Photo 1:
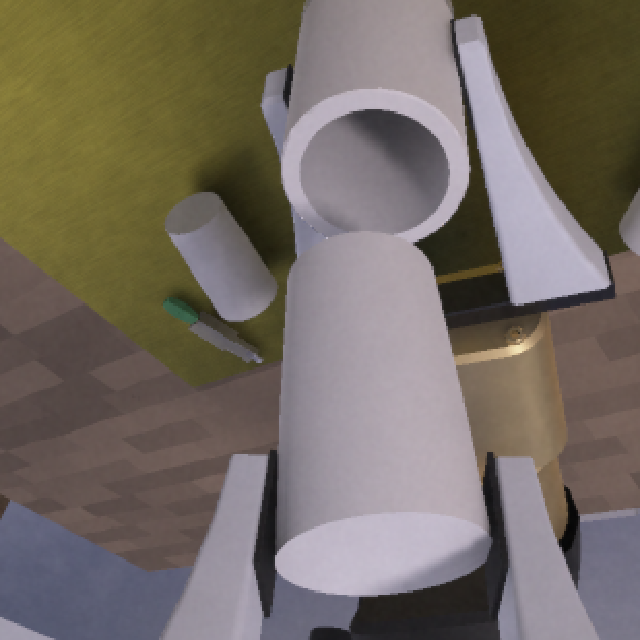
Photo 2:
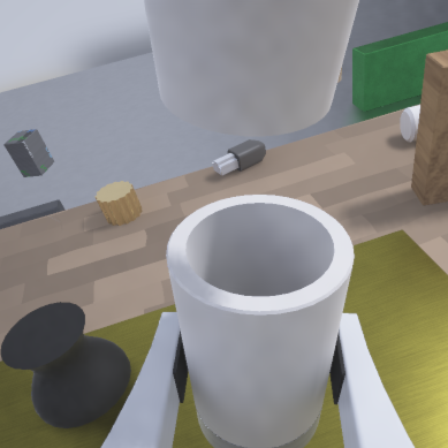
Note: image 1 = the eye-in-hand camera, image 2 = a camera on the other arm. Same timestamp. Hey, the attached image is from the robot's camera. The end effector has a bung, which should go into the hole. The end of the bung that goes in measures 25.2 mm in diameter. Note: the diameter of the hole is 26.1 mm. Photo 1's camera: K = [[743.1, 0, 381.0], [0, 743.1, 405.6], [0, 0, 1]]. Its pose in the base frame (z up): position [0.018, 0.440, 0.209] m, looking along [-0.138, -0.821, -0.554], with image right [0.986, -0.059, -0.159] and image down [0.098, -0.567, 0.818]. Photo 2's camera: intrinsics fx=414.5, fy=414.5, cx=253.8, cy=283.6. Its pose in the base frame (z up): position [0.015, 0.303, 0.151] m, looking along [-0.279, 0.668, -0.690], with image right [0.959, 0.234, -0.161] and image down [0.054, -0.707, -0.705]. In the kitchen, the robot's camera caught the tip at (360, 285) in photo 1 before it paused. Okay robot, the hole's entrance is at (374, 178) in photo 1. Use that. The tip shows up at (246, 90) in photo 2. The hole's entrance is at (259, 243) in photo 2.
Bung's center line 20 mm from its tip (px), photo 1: (370, 393)
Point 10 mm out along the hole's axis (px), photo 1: (374, 215)
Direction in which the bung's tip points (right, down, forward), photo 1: [-0.08, -0.84, 0.54]
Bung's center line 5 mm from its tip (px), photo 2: (248, 50)
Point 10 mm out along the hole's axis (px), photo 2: (260, 194)
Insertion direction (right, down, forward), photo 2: [0.00, 0.72, 0.70]
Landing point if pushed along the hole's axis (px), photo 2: (248, 244)
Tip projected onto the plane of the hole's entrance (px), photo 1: (364, 181)
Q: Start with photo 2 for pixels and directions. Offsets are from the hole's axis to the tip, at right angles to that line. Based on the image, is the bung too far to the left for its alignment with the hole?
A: Yes
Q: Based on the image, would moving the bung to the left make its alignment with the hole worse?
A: Yes
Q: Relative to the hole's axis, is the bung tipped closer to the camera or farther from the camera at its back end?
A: Closer
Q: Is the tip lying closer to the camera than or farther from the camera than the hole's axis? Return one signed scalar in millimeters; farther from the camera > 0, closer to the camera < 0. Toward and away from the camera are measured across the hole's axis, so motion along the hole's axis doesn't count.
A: 0
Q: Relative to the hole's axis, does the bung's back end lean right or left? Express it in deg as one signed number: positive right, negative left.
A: 3.6
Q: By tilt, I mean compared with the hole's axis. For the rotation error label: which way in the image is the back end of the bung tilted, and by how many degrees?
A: Right, 3.6°
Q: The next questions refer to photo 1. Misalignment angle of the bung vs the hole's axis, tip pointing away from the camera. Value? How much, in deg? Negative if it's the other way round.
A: -4.2
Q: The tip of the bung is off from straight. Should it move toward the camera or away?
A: away
